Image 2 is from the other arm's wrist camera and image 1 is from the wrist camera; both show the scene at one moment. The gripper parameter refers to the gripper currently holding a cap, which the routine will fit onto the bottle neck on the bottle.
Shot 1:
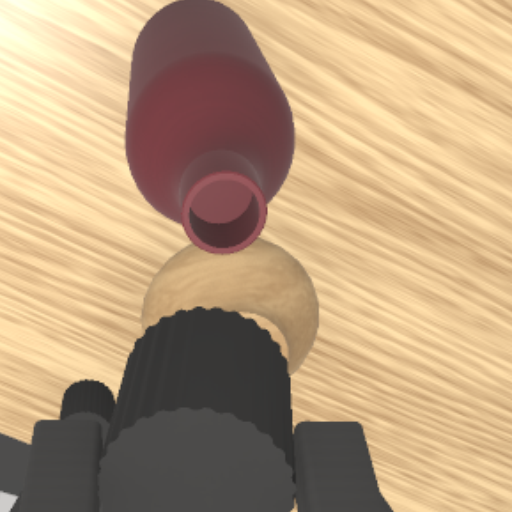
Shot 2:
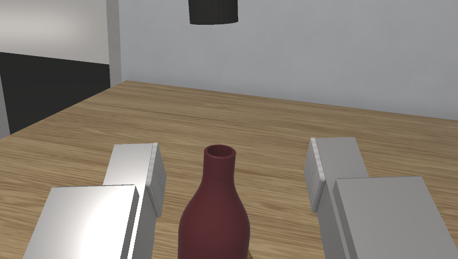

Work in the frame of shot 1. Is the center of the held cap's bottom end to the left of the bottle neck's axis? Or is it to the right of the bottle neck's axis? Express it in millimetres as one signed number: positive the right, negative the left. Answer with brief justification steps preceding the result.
Leading end at [206, 381], bottle neck at [224, 214]
Gap along the axis ≈ 67.5 mm
Pushed straight on, it lands at [188, 212]
Its miss has a component of 34.7 px to the left
Scale that way ≈ 4.92 px/mm
Offset = 34.7 / 4.92 = 7.1 mm
So: -7.1

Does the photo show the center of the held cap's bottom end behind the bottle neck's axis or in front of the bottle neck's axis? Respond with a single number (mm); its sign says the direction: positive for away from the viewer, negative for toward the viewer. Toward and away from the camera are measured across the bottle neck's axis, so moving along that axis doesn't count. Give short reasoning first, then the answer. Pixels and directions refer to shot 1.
Shot 1: leading end at [206, 381], bottle neck at [224, 214]
Shot 2: leading end at [214, 22], bottle neck at [220, 150]
Let g be the gap along the axis, d the offset away from shot 1's camera, and s the offset to the right in shot 1
s ≈ -7.1 mm
In shot 1 it looks 21.5 mm out along the axis: 0.35 g + 0.94 d + 0.05 s = 21.5
In shot 2 it looks 60.6 mm out along the axis: 0.91 g - 0.38 d + 0.19 s = 60.6
Solving: g = 67.3 mm, d = -1.8 mm
So: -1.8
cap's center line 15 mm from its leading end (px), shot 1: [200, 441]
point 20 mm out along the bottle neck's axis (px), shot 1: [232, 252]
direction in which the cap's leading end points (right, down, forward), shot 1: [0.11, -0.55, 0.83]
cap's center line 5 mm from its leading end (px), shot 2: [213, 11]
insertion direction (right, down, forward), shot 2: [-0.07, 0.93, 0.36]
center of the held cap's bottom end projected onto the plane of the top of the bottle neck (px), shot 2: [206, 151]
